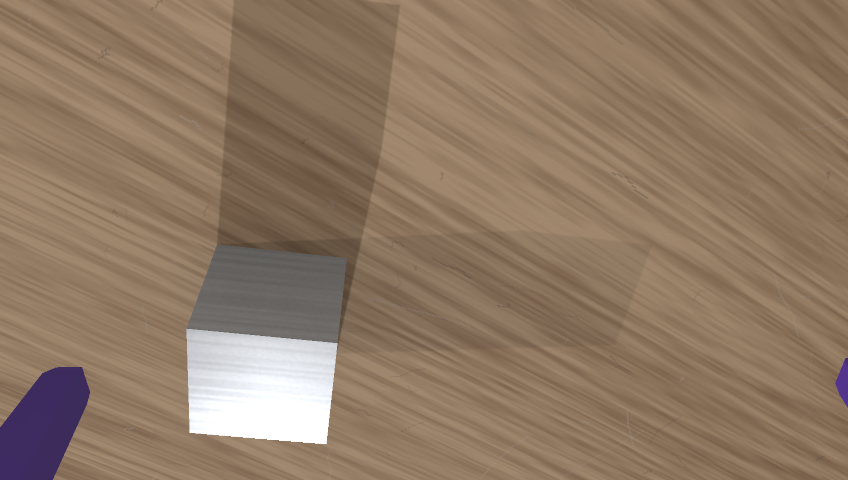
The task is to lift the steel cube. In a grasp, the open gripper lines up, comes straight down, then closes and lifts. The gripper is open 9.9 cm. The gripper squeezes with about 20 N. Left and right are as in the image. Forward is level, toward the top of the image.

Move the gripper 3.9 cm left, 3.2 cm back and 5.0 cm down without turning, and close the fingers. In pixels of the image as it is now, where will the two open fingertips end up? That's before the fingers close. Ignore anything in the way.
[16, 327] and [496, 322]

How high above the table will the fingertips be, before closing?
1.1 cm

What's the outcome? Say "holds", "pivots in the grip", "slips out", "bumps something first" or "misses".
holds

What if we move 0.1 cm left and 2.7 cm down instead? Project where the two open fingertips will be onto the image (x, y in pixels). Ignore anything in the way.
[139, 259] and [755, 253]

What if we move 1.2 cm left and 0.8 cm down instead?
[16, 341] and [728, 333]

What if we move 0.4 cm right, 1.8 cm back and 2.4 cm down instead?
[186, 353] and [766, 347]

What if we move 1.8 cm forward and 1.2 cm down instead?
[84, 216] and [838, 210]

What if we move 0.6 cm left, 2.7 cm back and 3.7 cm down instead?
[155, 347] and [673, 341]

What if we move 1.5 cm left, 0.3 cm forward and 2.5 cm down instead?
[37, 252] and [674, 247]
